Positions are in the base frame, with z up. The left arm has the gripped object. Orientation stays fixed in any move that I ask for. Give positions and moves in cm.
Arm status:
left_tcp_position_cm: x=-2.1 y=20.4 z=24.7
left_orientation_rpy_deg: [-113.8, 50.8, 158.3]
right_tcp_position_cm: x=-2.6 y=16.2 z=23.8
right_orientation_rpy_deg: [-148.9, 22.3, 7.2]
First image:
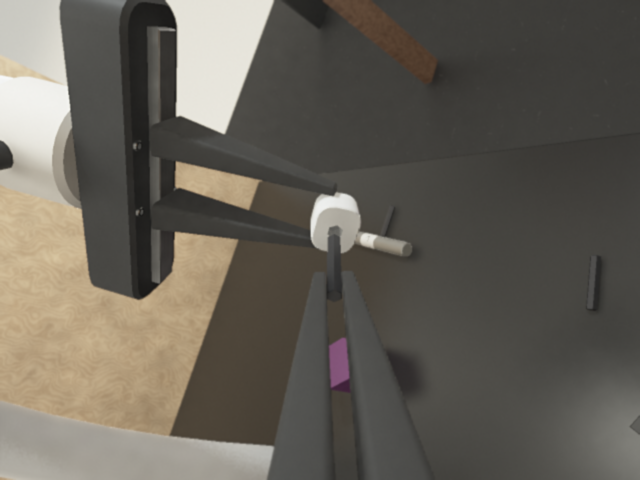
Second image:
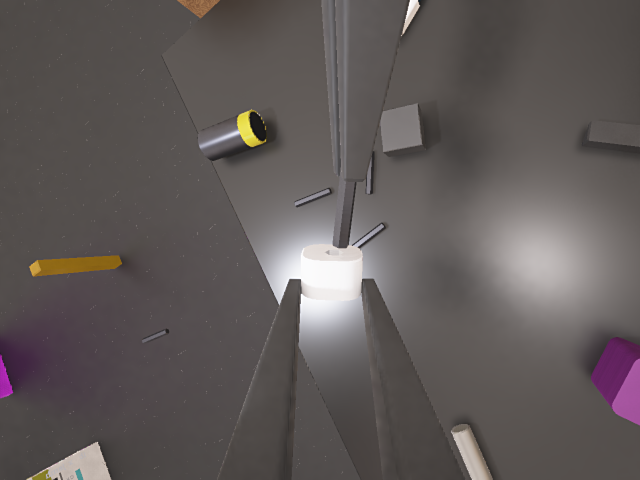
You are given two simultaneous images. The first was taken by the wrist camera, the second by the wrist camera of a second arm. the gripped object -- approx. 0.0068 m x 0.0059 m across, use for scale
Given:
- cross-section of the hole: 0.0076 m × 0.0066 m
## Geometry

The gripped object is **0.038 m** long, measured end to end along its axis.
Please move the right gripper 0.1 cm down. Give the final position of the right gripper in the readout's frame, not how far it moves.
x=-2.6 y=16.2 z=23.7
